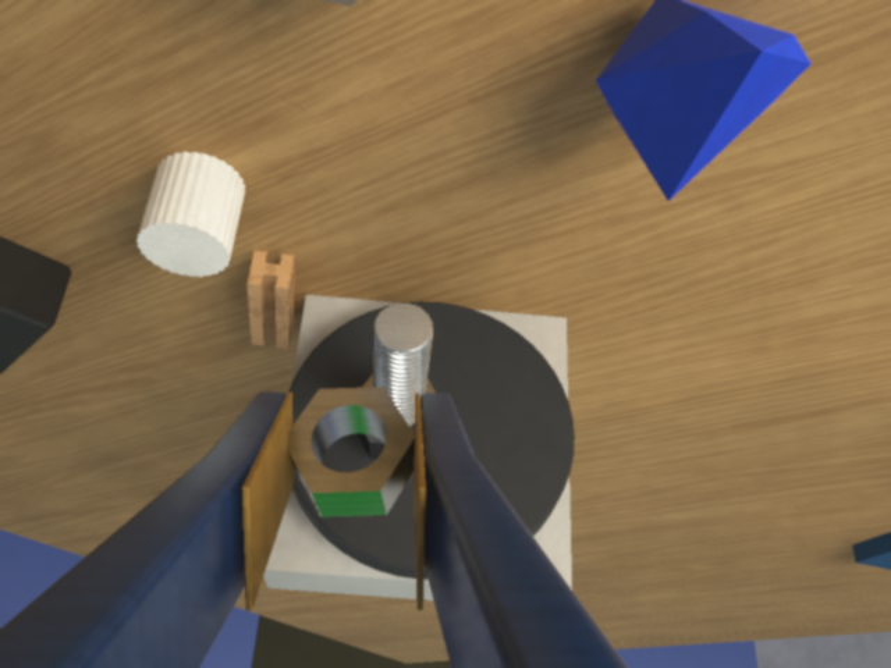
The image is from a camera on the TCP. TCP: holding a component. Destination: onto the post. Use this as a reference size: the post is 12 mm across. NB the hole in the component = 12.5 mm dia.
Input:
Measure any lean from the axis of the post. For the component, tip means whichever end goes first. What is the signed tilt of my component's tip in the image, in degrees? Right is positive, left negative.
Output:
6.8°
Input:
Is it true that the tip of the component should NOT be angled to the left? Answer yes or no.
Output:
no
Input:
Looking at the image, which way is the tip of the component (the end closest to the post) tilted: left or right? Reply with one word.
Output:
right
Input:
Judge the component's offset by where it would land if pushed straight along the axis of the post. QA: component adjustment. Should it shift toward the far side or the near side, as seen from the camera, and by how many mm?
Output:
Far side, 30.7 mm
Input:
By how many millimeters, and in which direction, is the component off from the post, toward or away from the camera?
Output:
30.7 mm toward the camera
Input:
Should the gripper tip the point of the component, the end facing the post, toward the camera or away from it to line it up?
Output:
Away from it
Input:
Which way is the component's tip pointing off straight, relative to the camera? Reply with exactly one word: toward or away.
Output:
toward
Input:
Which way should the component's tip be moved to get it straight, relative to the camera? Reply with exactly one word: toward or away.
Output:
away
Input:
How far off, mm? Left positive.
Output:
7.8 mm
